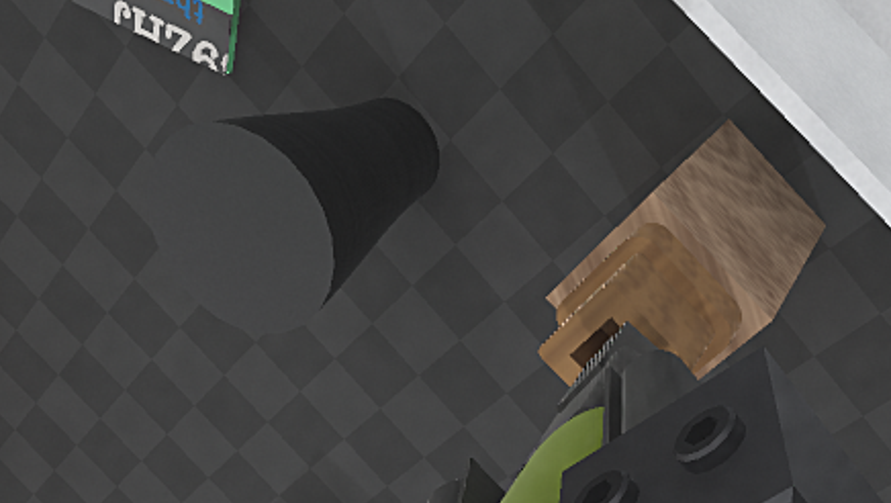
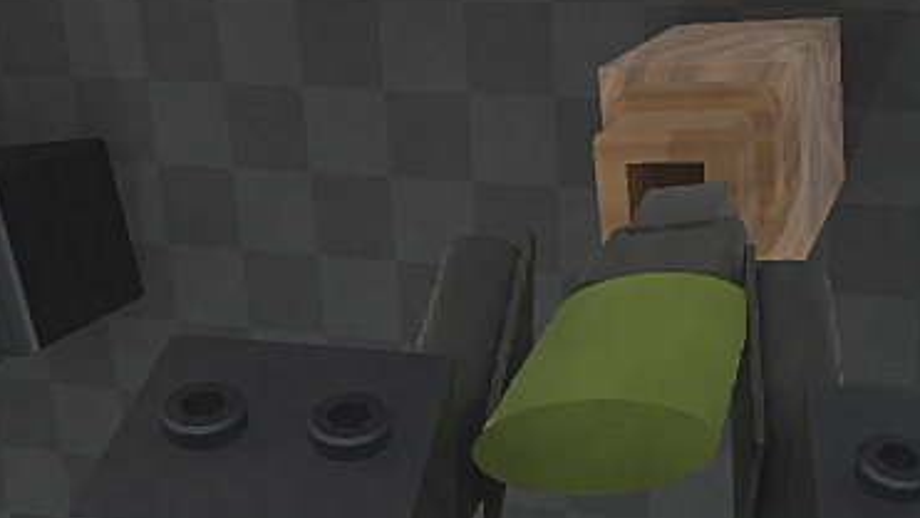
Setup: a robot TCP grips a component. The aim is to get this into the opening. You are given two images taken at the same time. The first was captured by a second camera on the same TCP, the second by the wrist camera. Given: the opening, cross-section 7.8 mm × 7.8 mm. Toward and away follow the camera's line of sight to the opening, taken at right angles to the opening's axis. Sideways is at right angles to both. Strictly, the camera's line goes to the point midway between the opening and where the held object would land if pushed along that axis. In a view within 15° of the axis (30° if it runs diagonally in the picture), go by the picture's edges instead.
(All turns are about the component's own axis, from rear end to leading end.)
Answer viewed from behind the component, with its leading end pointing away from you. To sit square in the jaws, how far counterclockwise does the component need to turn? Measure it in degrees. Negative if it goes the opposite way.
-13

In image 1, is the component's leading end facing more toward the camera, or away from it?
away

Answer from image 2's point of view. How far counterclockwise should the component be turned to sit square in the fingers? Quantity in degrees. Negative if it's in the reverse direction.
-13

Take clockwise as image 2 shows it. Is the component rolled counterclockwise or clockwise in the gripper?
counterclockwise
